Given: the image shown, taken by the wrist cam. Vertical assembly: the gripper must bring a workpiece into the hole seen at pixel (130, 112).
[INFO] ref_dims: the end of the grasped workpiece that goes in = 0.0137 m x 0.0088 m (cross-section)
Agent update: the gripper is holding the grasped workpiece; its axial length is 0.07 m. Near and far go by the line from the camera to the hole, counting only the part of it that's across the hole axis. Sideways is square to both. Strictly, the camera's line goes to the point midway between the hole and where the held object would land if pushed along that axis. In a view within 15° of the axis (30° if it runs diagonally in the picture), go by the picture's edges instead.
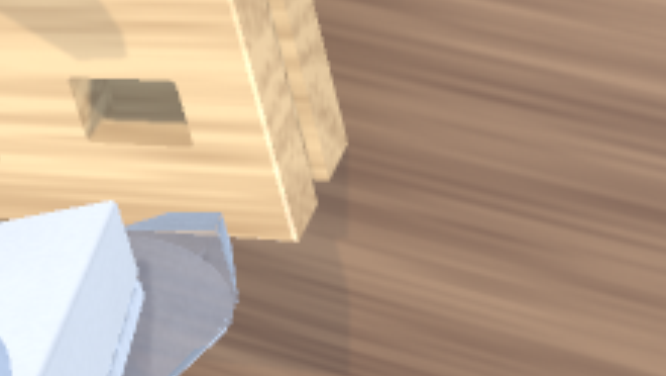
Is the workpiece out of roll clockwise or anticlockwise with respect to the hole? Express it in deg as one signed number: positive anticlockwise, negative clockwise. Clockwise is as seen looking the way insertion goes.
4.8

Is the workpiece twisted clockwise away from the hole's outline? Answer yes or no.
No

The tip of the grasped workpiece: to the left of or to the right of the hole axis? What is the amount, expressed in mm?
Right, 14 mm

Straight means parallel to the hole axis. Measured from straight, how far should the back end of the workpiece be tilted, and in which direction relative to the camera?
4.9°, away from the camera
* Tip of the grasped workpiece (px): (199, 229)
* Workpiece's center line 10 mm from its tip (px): (157, 285)
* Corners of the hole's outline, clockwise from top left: (66, 77), (174, 80), (194, 147), (88, 142)
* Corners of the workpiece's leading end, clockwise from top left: (166, 212), (221, 212), (231, 247), (177, 247)
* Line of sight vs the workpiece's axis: 43.7°
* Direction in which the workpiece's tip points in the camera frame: [0.35, -0.33, 0.87]
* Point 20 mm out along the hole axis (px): (47, 226)
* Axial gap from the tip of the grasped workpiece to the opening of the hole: 11 mm
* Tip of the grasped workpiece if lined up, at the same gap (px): (87, 171)
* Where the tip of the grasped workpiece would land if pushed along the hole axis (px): (236, 167)
